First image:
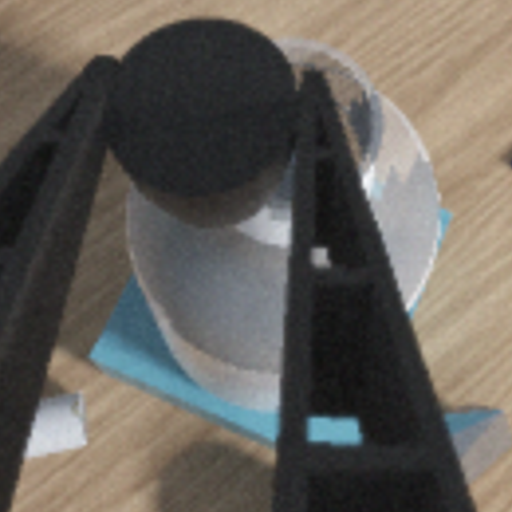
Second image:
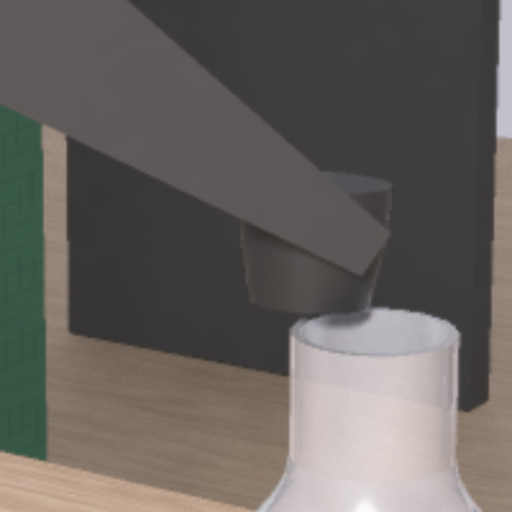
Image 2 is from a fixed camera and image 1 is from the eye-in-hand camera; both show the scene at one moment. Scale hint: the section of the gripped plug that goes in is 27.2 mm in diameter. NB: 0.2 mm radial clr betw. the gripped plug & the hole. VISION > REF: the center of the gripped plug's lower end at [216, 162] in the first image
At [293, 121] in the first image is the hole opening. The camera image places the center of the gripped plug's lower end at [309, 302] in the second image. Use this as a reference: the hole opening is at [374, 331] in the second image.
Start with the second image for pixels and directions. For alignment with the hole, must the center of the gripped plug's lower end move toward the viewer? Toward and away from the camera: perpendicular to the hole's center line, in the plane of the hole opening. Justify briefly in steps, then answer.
The second image: leading end at [309, 302], hole at [374, 331]
The first image: leading end at [216, 162], hole at [293, 121]
Let g be the gap along the axis, d the offset away from the second image's camera, and s the offset to the right in the second image
s ≈ -12.3 mm
In the second image it looks 5.3 mm out along the axis: 0.96 g + 0.29 d = 5.3
In the first image it looks -11.8 mm across the axis (right is positive): -0.95 d + 0.3 s = -11.8
Solving: g = 2.9 mm, d = 8.5 mm
Final answer: yes
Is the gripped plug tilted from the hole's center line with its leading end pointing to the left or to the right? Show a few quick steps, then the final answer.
Leading end at [309, 302]
10 mm back along its center line: [312, 250]
If it were straight, that would be at [309, 251]
The difference has a component of 2.2 px to the right
At about 5.31 px/mm, that's 2.2 / 5.31 = 0.4 mm
Its upper end leans asin(0.4 / 10) = 2° that way, so its leading end points to the left
Final answer: left
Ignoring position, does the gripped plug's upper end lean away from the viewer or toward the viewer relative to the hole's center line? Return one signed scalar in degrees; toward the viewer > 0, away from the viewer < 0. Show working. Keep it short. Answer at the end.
Leading end at [309, 302]
10 mm back along its center line: [312, 250]
If it were straight, that would be at [309, 251]
The difference has a component of 1.3 px away from the viewer
At about 1.37 px/mm, that's 1.3 / 1.37 = 0.9 mm
Its upper end leans asin(0.9 / 10) = 5° that way, so its leading end points toward the viewer
Final answer: -5
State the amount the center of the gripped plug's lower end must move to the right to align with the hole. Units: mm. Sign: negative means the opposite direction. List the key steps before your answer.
Leading end at [309, 302], hole at [374, 331]
Gap along the axis ≈ 3.0 mm
Pushed straight in, it lands at [309, 317]
Its miss has a component of 65.5 px to the left
Scale that way ≈ 5.34 px/mm
Offset = 65.5 / 5.34 = 12.3 mm
Final answer: 12.3
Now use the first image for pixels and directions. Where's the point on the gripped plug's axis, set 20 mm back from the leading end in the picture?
[203, 112]
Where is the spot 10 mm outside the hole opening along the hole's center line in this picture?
[294, 100]
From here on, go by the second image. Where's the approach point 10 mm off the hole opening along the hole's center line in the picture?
[375, 280]
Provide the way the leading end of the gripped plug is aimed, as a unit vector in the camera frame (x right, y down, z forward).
[-0.04, 0.99, 0.16]
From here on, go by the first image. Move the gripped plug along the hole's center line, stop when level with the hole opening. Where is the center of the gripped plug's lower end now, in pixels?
[217, 167]
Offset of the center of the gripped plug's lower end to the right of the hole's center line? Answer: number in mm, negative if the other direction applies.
-12.7
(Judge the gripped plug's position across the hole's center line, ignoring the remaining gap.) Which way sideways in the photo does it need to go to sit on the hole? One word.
right
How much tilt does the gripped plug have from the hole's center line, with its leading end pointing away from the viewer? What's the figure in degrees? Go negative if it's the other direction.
-4
